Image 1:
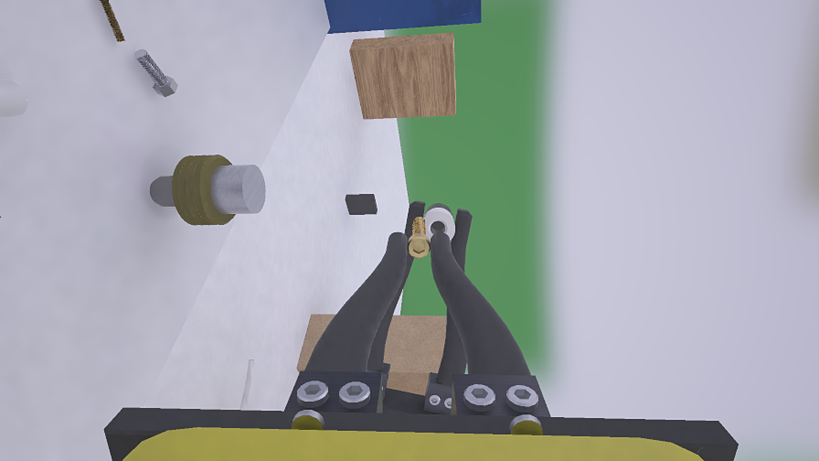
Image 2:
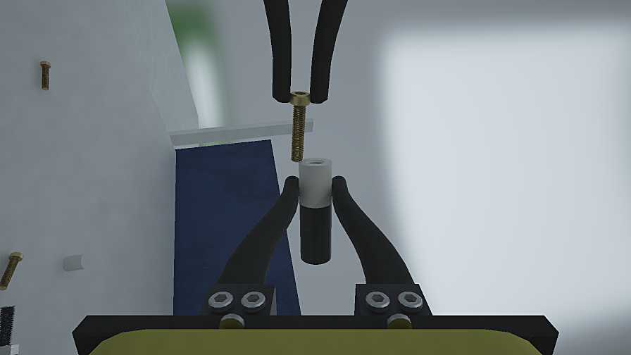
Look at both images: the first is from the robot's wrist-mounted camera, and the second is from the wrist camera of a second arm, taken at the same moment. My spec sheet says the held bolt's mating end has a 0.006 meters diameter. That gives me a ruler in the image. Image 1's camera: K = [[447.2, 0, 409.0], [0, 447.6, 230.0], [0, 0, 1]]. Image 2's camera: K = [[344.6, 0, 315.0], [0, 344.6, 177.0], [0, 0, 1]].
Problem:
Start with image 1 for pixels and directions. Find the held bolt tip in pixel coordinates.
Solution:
(419, 222)

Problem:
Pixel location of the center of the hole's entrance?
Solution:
(437, 228)

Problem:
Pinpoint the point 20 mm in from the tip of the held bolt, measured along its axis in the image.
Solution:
(419, 237)

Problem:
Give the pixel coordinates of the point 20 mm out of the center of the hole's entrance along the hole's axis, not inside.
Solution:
(437, 234)

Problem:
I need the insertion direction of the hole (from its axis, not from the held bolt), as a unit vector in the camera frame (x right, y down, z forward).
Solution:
[0.07, -0.13, 0.99]

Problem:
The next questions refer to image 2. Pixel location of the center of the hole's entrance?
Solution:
(315, 161)

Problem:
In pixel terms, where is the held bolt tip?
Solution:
(296, 159)

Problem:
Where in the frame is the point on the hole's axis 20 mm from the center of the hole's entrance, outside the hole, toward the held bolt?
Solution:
(315, 120)

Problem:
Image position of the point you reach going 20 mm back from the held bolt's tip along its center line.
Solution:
(298, 120)

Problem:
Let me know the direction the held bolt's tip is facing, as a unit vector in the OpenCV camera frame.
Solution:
[-0.07, 0.88, 0.47]

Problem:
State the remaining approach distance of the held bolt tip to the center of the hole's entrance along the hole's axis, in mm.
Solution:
1 mm

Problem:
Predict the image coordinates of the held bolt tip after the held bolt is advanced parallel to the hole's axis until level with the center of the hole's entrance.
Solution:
(296, 161)

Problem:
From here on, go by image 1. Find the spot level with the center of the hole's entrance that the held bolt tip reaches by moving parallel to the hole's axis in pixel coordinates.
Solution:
(419, 222)

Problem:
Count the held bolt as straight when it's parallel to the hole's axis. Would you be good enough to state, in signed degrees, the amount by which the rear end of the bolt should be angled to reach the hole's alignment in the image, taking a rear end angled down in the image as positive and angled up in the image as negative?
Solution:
-11°

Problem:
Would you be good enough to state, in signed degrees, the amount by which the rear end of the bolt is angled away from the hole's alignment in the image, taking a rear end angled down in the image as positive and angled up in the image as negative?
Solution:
+11°

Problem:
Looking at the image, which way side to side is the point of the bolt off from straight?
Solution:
Left

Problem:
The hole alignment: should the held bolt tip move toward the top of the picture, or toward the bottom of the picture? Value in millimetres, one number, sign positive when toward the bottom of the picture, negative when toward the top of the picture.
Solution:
3

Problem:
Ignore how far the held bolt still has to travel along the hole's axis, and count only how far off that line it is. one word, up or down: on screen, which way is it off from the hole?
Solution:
up

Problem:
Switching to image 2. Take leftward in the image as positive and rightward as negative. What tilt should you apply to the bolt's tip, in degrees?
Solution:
-4°

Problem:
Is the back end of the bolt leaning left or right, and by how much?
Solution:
Right, 4°

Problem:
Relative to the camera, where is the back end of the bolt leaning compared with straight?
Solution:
Toward the camera

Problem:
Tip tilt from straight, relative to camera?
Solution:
11° away from the camera.
